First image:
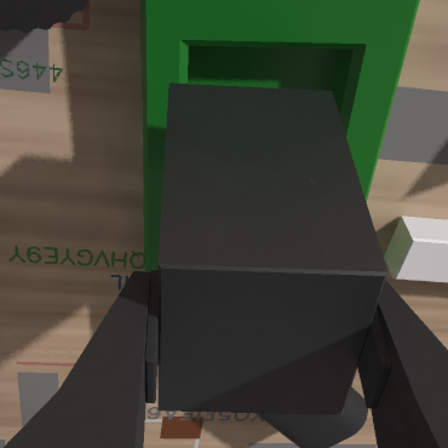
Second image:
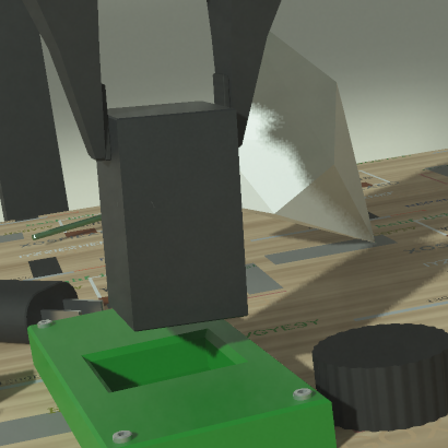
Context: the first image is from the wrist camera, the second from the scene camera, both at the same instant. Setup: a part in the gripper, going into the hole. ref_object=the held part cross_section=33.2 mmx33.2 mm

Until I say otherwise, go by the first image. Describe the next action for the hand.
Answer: Swing the part's back end 4 deg right, pivoting on its tip. Shift the part 6.2 mm right and 2.1 mm farther from the camera. Then slide it straight in.
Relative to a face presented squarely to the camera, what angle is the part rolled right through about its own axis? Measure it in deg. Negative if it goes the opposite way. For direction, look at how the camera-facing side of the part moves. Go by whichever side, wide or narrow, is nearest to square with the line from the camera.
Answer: +10
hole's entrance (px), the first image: (263, 129)
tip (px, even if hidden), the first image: (243, 159)
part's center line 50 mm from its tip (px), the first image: (257, 314)
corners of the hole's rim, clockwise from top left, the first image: (189, 49), (355, 53), (325, 195), (184, 195)
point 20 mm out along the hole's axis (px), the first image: (276, 175)
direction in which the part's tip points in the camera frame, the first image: [-0.01, -0.72, 0.69]
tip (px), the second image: (176, 310)
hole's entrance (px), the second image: (161, 358)
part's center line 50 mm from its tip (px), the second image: (164, 139)
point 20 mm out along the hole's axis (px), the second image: (151, 292)
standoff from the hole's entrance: 13.2 mm
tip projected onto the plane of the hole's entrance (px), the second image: (182, 353)
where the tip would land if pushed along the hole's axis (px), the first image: (236, 129)
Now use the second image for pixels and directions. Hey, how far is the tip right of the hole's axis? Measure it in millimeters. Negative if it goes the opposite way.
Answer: +6.3
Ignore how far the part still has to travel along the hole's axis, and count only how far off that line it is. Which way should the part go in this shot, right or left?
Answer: It should go left.
